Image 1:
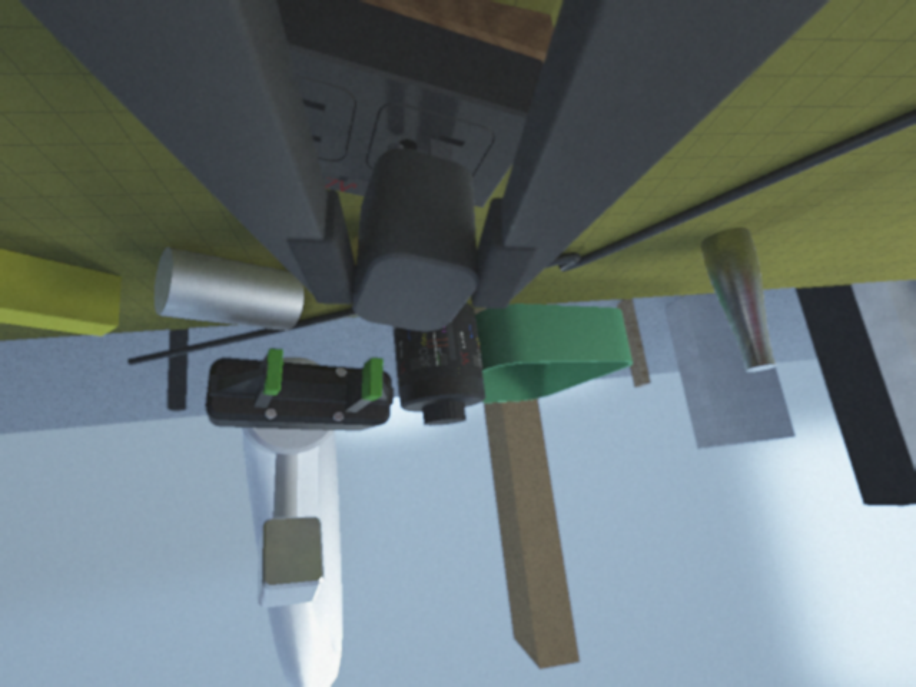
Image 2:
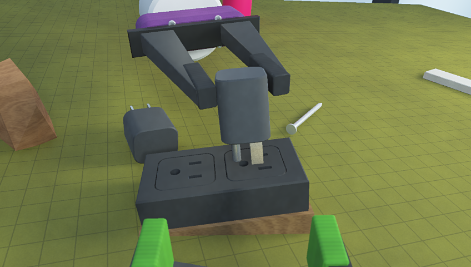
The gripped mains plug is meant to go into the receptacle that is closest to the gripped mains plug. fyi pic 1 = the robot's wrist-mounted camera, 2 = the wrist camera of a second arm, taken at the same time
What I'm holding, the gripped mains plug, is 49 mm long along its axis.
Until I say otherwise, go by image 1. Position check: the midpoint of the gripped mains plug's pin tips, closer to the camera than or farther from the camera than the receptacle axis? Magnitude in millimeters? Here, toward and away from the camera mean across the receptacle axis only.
closer, 0.8 mm
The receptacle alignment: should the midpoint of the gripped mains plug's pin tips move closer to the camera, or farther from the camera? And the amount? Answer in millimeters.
farther, 0.8 mm
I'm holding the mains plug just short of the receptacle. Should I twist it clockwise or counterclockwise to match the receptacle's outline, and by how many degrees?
Counterclockwise, 3.5 degrees.
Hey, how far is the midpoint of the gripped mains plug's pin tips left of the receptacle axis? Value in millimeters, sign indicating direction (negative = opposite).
3.4
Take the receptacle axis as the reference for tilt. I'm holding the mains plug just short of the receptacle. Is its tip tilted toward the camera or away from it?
Away from the camera.
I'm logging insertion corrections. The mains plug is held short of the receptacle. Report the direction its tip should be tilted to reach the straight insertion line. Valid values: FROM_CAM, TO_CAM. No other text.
TO_CAM
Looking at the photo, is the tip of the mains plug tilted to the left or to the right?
To the left.
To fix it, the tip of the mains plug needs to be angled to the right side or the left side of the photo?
It needs to be angled to the right side.
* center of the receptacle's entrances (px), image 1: (427, 151)
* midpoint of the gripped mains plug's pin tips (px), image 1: (415, 154)
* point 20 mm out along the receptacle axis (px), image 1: (424, 211)
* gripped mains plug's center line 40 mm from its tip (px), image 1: (414, 269)
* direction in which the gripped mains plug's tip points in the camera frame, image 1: [-0.03, -0.89, 0.46]
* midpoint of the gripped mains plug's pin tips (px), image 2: (247, 159)
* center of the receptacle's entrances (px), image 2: (254, 162)
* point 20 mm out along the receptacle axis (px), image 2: (251, 131)
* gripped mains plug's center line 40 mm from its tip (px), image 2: (241, 89)
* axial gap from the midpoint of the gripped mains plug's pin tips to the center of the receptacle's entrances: 2.2 mm
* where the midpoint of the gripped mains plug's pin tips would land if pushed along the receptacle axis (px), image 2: (247, 162)
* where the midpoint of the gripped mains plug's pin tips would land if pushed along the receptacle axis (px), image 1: (416, 147)
